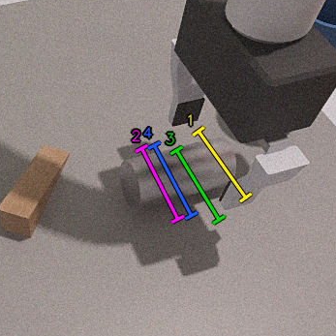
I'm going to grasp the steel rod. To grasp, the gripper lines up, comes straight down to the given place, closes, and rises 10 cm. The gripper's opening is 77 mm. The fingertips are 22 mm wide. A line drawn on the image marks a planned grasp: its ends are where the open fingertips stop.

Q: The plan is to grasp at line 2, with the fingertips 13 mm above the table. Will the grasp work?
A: Yes.
